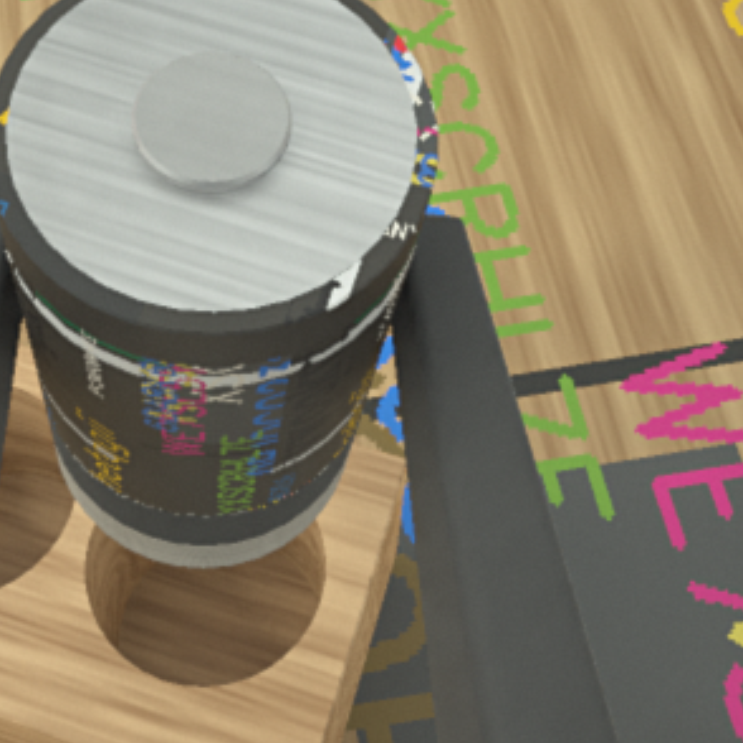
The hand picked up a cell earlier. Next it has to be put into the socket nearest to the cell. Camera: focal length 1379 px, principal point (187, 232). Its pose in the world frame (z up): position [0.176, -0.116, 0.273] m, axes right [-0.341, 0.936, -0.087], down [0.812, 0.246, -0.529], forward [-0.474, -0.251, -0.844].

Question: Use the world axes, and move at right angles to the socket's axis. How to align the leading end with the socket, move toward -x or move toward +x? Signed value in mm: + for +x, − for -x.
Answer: 2
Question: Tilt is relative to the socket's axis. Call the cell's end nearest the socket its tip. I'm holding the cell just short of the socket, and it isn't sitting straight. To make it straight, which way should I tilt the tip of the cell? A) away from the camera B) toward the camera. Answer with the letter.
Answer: B
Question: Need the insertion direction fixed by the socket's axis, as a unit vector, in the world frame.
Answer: [0.00, 0.00, -1.00]
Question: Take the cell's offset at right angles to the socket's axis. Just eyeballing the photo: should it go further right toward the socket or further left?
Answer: It should go further left.
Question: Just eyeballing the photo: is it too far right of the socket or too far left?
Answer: It's too far right.
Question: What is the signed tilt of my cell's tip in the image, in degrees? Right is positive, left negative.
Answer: -4°
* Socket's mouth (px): (204, 563)
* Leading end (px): (202, 421)
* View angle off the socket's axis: 19 deg
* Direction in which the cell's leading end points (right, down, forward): [0.00, 0.47, 0.88]
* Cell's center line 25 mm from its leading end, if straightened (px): (182, 313)
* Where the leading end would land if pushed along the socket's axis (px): (227, 554)
